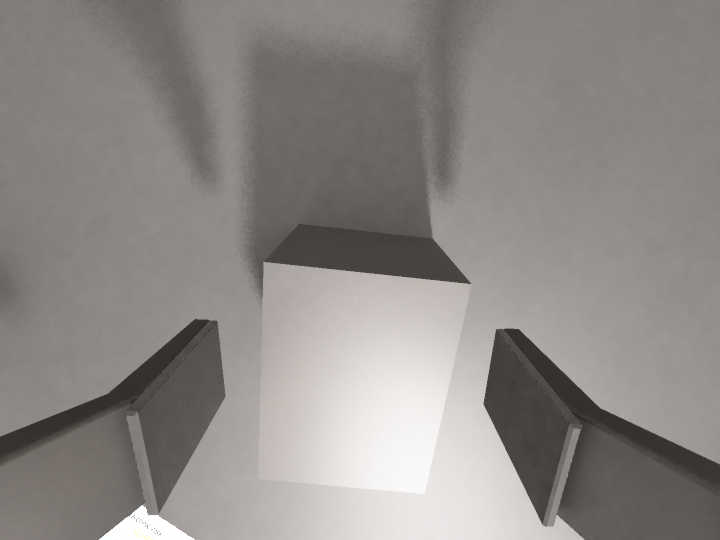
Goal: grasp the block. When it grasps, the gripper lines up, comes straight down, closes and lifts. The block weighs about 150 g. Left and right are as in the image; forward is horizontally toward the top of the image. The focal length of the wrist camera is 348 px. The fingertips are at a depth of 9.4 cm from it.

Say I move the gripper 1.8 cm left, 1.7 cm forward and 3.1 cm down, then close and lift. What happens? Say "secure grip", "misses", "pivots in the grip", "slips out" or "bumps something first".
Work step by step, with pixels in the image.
Open fingertips: (198, 265) and (410, 271)
Their height above the table: 1.5 cm
Way in: a finger hits the block at (439, 279).
Answer: bumps something first

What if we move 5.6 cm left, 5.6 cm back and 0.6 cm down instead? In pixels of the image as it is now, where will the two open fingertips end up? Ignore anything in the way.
(84, 493) and (298, 499)

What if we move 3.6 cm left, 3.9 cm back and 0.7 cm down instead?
(133, 453) and (355, 459)

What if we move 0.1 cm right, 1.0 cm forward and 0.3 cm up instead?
(217, 331) and (502, 340)
